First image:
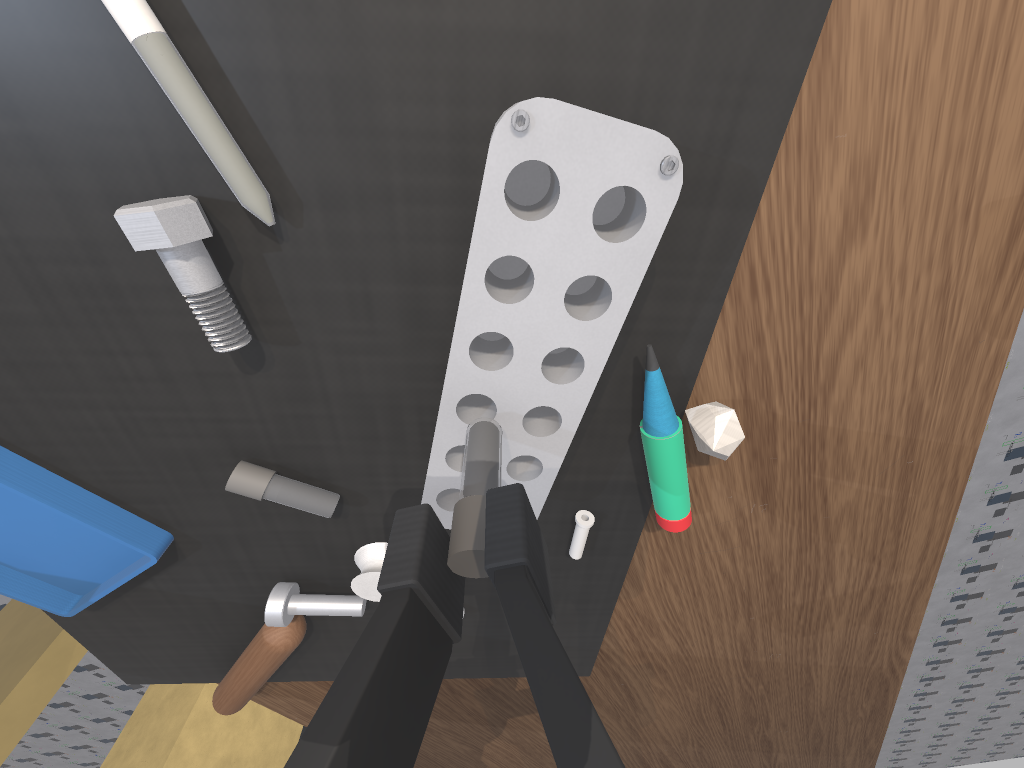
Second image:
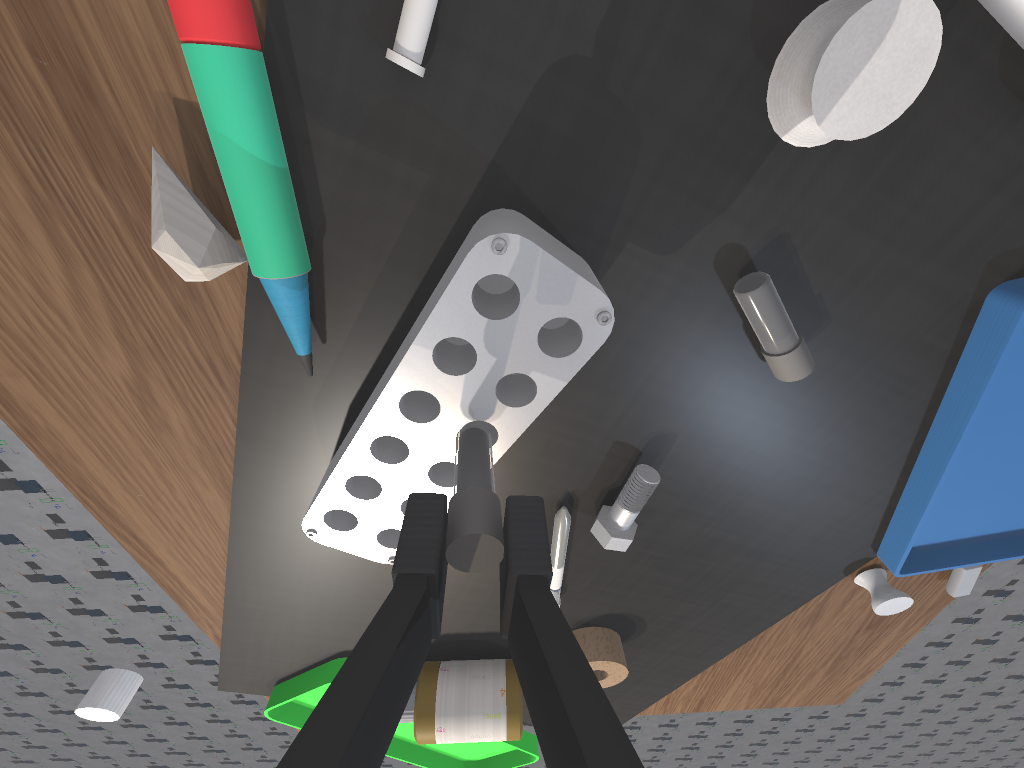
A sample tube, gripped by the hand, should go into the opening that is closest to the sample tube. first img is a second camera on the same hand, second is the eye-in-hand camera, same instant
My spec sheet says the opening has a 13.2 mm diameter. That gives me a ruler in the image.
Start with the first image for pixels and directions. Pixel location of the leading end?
(484, 428)

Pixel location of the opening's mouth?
(476, 410)

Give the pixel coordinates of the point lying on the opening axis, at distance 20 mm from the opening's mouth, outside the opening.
(473, 453)

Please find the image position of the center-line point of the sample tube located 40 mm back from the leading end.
(477, 548)

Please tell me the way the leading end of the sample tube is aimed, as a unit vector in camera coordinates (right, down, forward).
[-0.01, -0.63, 0.78]

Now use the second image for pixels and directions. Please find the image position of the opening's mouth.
(478, 435)

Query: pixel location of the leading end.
(473, 436)

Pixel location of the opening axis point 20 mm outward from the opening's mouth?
(476, 480)

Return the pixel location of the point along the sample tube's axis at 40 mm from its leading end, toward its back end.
(475, 539)

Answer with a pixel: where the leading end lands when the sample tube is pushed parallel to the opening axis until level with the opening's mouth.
(474, 426)

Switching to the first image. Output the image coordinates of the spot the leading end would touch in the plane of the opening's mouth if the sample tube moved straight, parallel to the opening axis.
(485, 418)

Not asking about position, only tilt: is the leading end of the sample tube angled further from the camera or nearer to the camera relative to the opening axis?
nearer

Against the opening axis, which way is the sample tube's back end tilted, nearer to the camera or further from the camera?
further

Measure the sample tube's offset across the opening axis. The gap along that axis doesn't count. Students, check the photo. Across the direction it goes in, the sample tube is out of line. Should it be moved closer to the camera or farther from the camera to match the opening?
Closer

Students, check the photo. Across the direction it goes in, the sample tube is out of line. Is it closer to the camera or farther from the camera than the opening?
Farther

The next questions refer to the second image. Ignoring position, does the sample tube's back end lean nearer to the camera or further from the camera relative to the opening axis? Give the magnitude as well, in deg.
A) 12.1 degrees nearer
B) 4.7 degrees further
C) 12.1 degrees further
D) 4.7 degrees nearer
D

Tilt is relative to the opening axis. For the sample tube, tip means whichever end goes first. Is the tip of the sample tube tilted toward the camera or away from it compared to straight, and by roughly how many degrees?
Away from the camera, 4.7°

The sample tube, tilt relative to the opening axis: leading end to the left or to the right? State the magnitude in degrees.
left, 2.8 degrees

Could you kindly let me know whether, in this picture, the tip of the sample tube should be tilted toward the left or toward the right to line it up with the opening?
The tip should be tilted toward the right.
